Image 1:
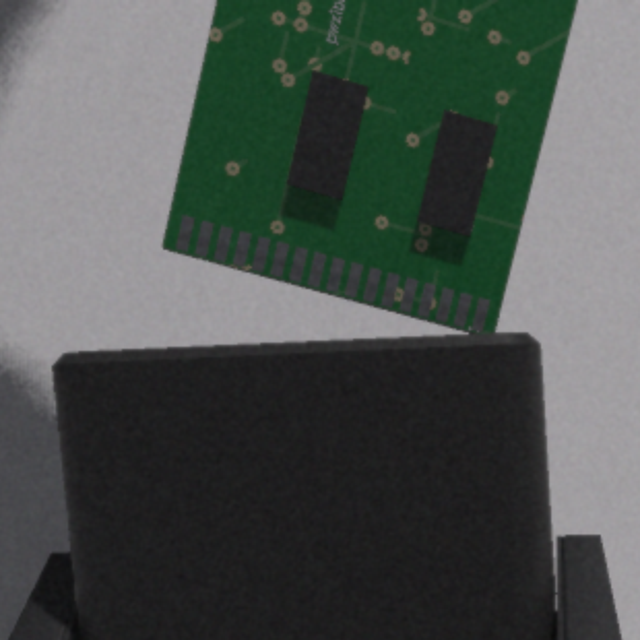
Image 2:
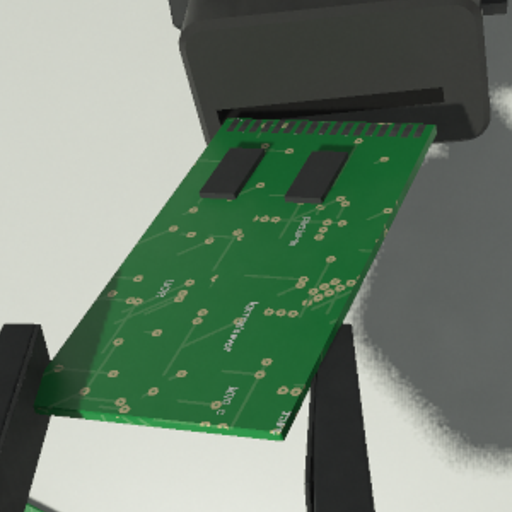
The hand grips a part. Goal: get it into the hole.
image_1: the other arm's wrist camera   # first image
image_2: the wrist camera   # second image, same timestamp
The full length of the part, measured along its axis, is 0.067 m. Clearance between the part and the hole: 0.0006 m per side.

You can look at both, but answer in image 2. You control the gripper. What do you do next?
Swing the part's tail end 17° right and 3° towards the camera, pivoting on its tip. Roll it 3° clockwise, as seen from its tail end. Then push it straight in.

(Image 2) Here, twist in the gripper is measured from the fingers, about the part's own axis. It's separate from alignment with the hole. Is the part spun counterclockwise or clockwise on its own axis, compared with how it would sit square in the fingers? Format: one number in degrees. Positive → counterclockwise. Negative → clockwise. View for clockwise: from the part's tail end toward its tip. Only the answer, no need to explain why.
11
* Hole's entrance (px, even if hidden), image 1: (336, 347)
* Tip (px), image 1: (331, 295)
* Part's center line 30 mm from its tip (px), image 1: (396, 17)
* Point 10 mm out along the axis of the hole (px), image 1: (329, 253)
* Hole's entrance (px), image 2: (330, 106)
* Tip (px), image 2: (330, 124)
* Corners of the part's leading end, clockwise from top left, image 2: (227, 117), (435, 123), (437, 132), (230, 125)
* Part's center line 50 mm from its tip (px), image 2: (203, 332)
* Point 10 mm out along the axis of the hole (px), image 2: (328, 140)
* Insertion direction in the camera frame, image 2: [-0.05, -0.69, 0.72]
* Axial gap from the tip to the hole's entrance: 5.6 mm
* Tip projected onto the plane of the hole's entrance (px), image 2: (331, 106)
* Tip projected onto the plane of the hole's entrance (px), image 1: (335, 347)
